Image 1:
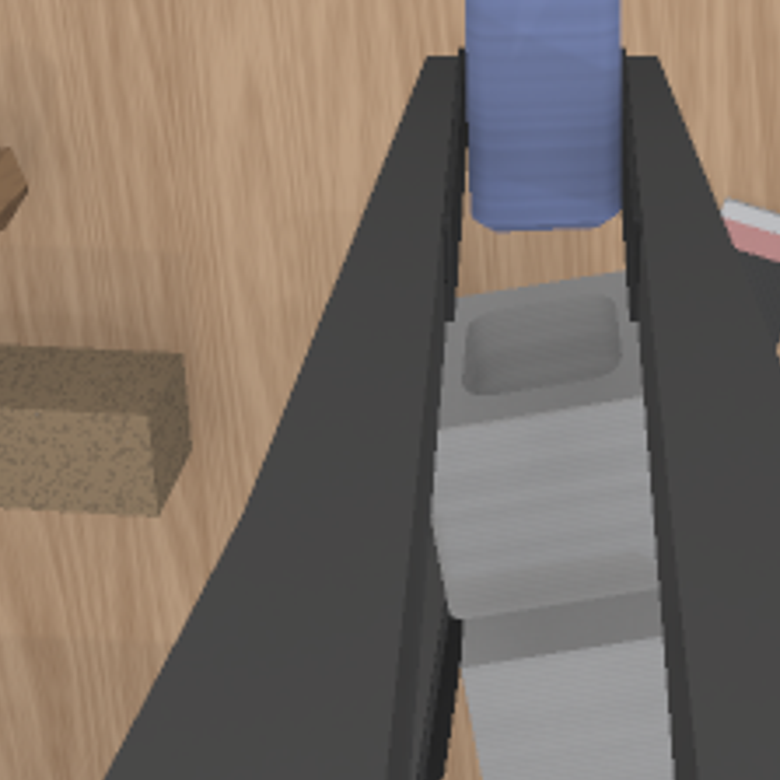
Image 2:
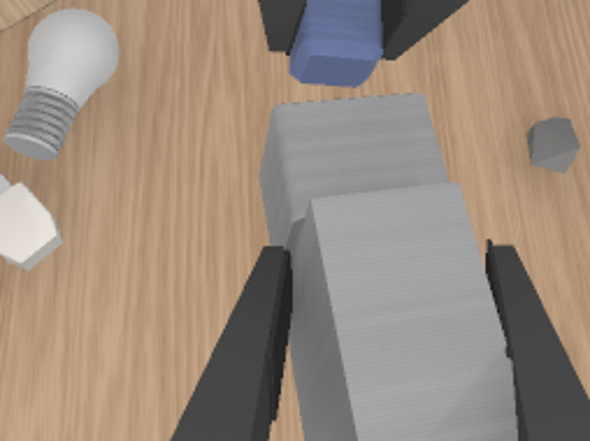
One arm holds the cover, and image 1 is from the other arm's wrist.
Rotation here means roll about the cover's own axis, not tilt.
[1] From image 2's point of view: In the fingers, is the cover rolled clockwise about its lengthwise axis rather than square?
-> Yes

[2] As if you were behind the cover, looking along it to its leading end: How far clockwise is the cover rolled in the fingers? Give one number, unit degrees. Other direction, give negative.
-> +12
